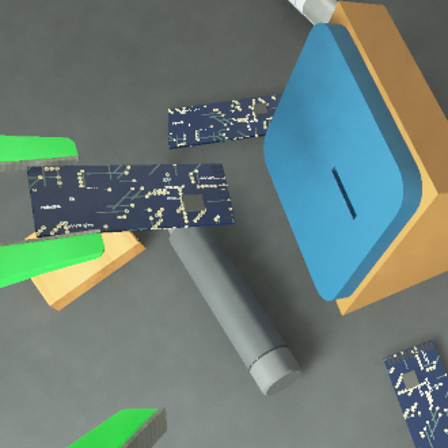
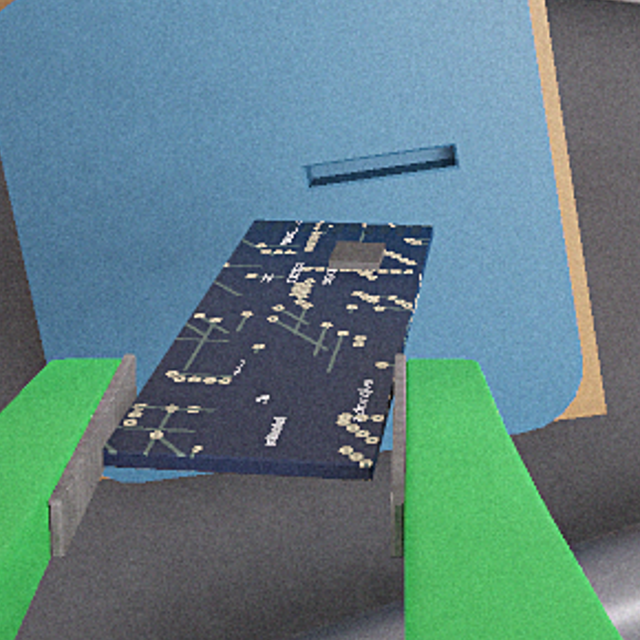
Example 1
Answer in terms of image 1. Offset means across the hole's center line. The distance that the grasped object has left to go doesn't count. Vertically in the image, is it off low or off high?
High

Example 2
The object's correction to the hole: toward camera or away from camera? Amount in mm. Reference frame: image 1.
Away from camera, 5.1 mm.

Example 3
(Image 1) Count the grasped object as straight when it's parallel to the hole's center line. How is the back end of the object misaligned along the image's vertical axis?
Tilted up

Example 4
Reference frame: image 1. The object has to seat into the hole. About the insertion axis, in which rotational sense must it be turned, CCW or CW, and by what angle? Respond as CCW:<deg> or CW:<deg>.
CCW:9.4

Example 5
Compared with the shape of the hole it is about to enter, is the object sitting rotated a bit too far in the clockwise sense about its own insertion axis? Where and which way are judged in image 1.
Yes

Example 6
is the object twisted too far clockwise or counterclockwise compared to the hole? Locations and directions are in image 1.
clockwise

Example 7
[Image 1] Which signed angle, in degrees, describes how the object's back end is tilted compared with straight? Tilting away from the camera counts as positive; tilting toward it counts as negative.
+1.8°

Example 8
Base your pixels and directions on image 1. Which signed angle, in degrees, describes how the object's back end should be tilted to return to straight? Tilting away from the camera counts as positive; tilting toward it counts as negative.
-1.8°

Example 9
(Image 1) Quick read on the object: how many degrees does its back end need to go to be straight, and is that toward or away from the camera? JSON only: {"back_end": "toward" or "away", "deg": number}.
{"back_end": "toward", "deg": 1.8}
